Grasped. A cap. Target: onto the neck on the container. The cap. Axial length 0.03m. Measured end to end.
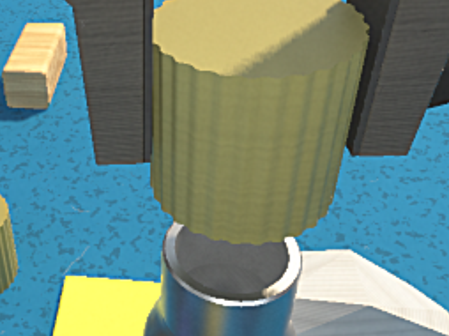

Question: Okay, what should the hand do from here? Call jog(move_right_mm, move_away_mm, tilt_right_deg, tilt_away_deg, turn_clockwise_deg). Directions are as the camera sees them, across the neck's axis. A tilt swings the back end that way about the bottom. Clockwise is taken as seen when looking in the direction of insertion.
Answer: jog(0.1, 0.2, 1, 1, 0)

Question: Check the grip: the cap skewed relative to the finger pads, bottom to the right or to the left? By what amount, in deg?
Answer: right, 1.4°

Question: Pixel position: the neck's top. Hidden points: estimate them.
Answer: (231, 249)

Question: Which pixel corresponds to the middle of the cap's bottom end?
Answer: (239, 180)

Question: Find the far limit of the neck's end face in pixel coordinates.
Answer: (236, 205)

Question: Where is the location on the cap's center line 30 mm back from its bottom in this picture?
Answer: (254, 23)

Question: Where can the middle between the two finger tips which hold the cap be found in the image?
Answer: (241, 133)

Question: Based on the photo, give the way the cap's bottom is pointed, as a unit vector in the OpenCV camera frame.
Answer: [0.09, 0.79, 0.61]

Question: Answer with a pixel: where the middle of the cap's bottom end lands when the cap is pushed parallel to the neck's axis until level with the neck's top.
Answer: (230, 249)

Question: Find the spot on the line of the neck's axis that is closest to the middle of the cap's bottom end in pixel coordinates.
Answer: (240, 179)

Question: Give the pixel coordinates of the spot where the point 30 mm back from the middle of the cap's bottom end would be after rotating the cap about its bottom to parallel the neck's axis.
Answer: (259, 22)
